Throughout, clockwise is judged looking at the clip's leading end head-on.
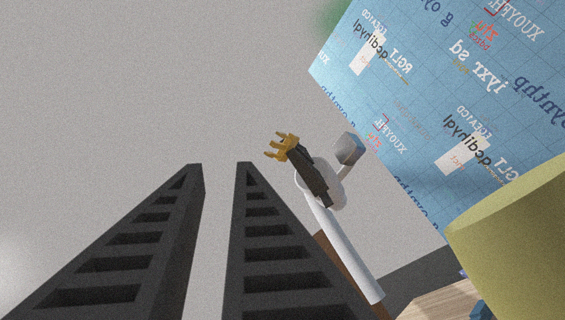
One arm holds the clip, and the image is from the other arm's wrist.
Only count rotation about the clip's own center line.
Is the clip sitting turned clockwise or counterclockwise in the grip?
counterclockwise
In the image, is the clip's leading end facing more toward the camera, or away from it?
toward
